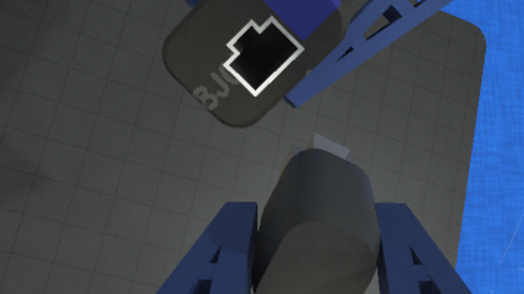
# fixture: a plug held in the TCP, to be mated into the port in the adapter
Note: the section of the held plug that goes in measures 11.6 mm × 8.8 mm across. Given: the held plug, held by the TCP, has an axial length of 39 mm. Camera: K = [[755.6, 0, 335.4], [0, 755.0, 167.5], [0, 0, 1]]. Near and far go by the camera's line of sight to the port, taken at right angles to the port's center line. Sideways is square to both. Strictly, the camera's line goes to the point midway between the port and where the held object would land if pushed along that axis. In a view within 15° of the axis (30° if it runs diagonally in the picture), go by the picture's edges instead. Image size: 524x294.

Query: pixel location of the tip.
(316, 170)
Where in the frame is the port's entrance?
(263, 56)
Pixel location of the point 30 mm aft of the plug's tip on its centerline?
(315, 248)
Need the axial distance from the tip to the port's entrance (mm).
25.2 mm
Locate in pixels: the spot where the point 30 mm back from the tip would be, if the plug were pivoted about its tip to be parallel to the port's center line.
(294, 254)
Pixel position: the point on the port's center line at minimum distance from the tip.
(238, 92)
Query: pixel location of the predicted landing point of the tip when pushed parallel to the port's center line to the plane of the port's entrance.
(328, 123)
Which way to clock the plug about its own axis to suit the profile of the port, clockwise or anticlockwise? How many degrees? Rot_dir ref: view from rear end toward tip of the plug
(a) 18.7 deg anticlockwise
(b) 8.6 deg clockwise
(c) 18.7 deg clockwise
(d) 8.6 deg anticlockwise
c
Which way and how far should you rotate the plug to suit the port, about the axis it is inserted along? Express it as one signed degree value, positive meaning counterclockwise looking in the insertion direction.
-18.7°
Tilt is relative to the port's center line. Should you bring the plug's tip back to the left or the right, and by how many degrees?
The right, 4.0°
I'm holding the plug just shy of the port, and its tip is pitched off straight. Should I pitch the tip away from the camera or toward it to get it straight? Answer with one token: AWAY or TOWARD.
TOWARD
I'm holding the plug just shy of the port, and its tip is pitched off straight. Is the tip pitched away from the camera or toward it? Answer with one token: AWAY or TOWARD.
AWAY
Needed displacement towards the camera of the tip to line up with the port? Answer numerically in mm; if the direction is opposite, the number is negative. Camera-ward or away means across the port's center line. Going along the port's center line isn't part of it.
+7.0
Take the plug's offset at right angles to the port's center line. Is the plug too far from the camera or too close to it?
Too far from the camera, by 7.0 mm.
